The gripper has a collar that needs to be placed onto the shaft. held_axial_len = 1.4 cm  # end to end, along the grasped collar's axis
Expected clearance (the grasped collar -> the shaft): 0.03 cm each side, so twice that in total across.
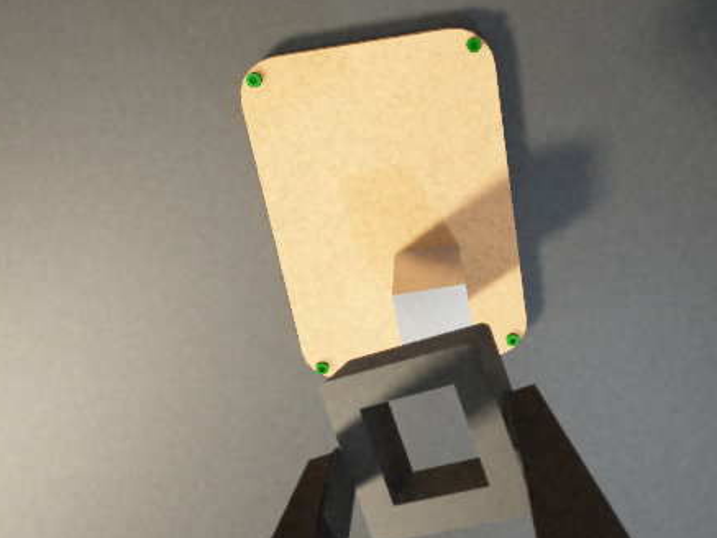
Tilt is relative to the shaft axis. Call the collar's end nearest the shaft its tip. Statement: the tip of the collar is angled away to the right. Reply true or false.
true
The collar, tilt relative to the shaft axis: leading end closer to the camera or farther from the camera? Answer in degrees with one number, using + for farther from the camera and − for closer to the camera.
13
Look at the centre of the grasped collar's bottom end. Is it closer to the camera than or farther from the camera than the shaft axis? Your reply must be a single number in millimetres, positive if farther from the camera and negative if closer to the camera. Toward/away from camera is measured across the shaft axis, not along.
0
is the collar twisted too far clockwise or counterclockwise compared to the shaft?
counterclockwise
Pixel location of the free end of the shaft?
(434, 322)
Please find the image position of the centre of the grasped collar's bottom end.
(440, 416)
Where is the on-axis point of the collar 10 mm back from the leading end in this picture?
(428, 437)
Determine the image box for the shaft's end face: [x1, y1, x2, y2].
[391, 284, 475, 359]
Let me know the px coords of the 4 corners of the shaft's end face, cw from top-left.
(391, 295), (465, 284), (475, 348), (404, 359)
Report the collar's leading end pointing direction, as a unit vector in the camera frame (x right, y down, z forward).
[0.26, -0.10, 0.96]
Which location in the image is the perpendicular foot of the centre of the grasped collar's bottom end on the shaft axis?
(440, 417)
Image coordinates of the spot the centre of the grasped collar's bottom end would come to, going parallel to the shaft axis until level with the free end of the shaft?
(434, 322)
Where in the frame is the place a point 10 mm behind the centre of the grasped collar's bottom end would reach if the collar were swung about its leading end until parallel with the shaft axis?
(442, 447)
